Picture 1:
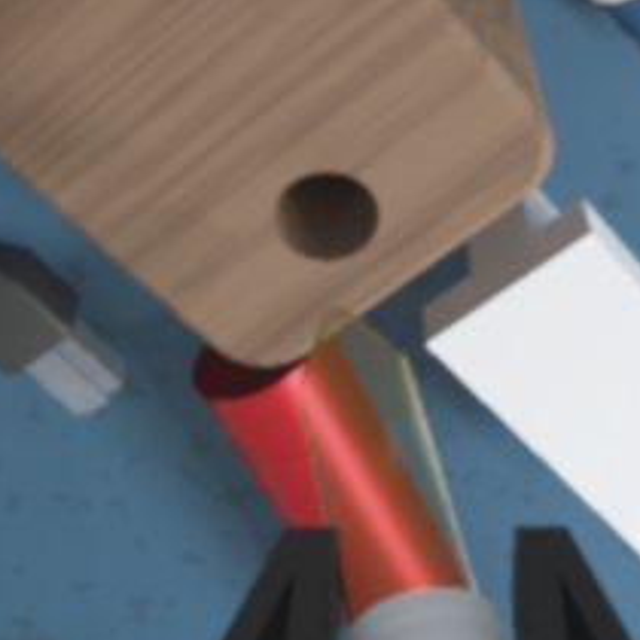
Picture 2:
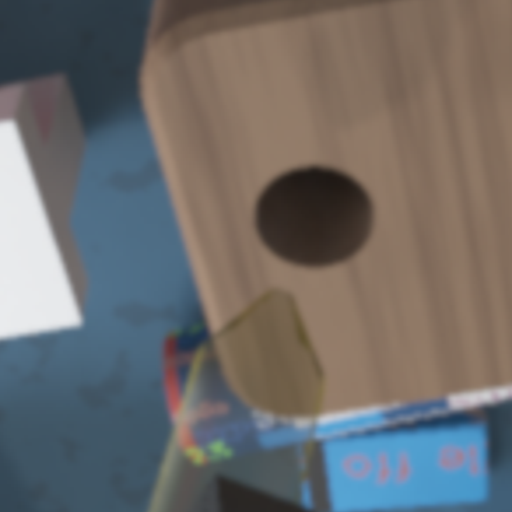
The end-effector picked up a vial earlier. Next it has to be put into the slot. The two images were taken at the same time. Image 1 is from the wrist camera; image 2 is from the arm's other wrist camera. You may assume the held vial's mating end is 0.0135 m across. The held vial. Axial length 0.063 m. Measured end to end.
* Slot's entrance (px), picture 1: (326, 217)
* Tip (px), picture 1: (337, 317)
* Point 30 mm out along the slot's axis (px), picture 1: (327, 353)
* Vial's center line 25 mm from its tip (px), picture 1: (374, 461)
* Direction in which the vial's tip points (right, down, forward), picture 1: [-0.21, -0.68, 0.70]
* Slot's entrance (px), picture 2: (314, 217)
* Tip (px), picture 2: (279, 300)
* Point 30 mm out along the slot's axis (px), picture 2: (315, 376)
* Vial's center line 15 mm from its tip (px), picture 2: (254, 396)
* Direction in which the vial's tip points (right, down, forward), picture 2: [0.20, -0.69, 0.69]
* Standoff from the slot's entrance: 17.7 mm
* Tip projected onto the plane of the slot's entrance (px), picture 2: (281, 212)
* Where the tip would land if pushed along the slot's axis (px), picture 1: (335, 240)
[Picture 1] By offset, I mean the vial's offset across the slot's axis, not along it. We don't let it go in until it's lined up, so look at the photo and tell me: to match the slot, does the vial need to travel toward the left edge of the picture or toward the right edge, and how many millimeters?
Toward the left edge, 1.2 mm
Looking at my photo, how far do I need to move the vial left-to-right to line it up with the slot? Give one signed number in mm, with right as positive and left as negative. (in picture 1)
-1.2 mm
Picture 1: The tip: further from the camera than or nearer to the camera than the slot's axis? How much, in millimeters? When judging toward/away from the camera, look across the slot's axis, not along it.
3.7 mm further
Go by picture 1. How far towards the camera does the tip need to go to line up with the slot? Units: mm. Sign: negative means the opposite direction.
+3.7
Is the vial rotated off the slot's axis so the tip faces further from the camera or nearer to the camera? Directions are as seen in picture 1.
Nearer
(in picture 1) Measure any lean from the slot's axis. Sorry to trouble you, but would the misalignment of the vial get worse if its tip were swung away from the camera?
No
